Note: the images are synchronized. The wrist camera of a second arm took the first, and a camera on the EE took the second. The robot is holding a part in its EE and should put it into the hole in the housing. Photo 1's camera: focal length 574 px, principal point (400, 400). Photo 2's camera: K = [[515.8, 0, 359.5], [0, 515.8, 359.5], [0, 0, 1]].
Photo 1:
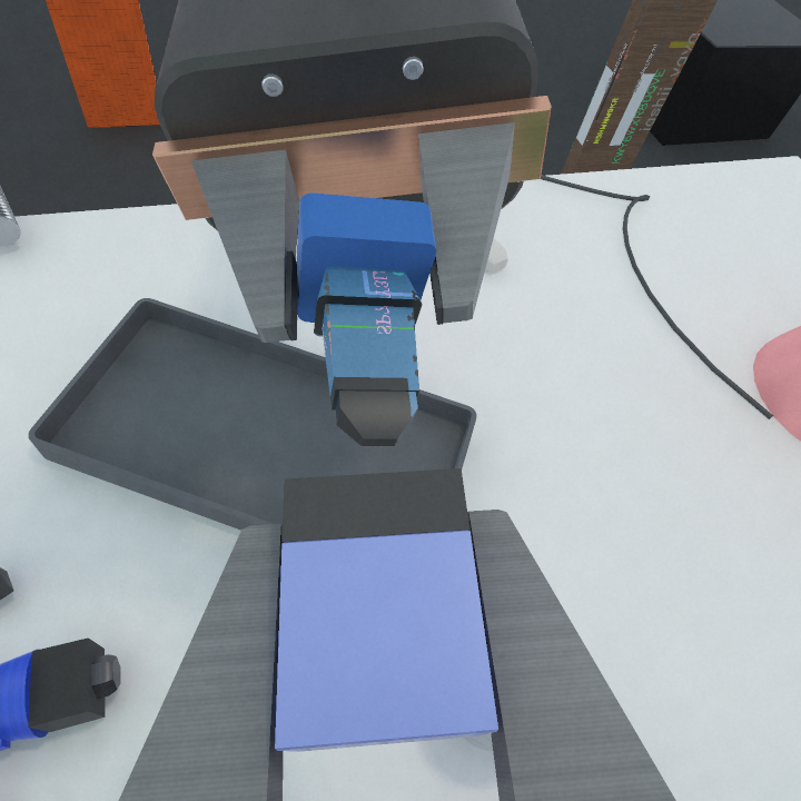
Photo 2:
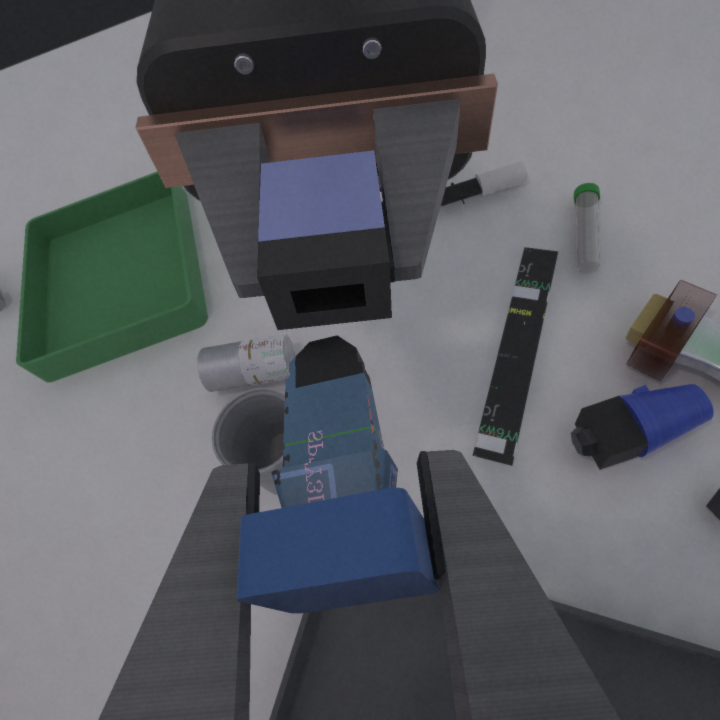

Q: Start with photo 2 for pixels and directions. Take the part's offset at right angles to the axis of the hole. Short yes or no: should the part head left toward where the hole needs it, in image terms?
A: No
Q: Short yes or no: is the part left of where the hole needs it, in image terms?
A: Yes
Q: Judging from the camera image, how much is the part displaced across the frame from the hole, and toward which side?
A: 1 mm toward the left
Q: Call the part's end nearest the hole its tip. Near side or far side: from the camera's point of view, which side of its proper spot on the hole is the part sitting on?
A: Far side
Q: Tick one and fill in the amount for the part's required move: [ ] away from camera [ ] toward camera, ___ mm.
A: Toward camera, 1 mm
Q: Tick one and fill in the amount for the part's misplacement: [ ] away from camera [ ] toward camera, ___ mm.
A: Away from camera, 1 mm
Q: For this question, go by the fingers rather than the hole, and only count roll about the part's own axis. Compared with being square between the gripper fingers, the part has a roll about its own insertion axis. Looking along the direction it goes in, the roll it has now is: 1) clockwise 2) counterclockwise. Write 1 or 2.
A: 2
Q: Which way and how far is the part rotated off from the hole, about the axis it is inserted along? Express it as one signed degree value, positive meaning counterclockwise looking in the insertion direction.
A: +10°
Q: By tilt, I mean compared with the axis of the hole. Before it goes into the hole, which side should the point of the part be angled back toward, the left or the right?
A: It should be angled back toward the right.
